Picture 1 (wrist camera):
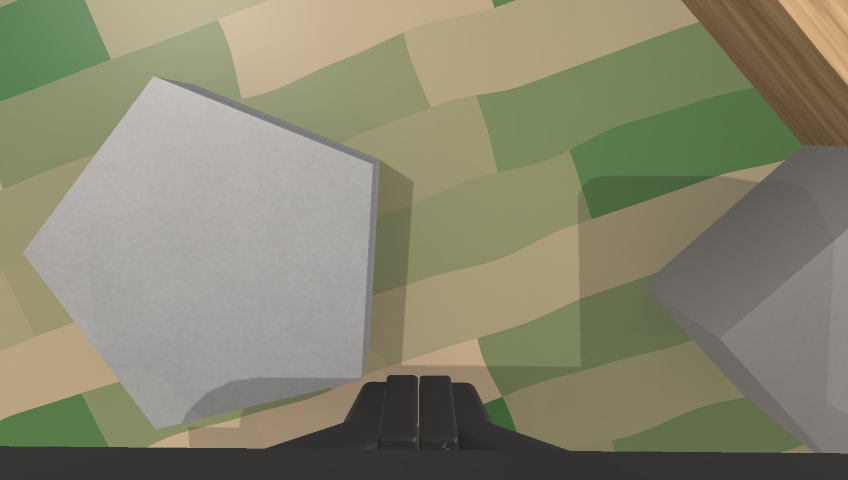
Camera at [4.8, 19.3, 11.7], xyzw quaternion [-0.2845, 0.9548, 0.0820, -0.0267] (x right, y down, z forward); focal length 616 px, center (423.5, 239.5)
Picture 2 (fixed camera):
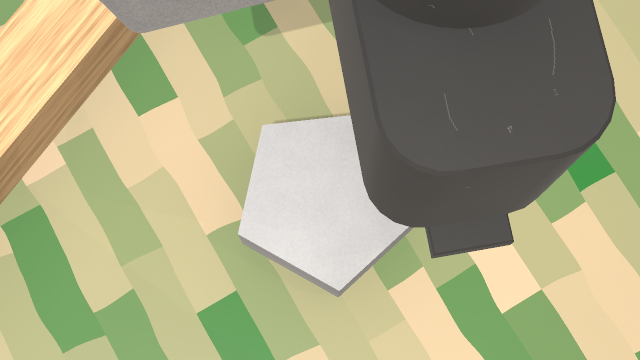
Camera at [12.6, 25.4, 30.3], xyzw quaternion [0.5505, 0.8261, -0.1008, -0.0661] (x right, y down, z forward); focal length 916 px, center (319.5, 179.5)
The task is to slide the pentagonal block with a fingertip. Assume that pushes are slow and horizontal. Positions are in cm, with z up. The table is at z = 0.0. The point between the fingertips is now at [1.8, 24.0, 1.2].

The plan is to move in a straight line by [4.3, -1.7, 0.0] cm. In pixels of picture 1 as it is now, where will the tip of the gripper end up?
[263, 236]

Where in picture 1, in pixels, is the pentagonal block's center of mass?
[230, 255]

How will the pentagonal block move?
It slides, and turns counterclockwise by about 25° (seen from above).
